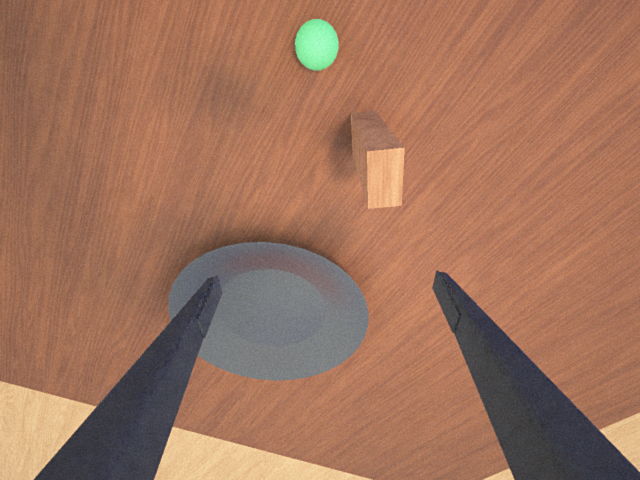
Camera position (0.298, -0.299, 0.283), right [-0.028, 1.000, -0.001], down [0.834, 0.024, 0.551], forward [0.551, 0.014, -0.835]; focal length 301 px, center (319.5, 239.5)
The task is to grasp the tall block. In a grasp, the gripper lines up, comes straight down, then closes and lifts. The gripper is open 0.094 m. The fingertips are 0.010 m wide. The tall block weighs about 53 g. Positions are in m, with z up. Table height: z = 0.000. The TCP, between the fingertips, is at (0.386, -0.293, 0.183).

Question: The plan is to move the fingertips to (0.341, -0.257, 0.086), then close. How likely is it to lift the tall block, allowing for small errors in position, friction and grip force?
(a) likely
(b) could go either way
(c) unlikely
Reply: c
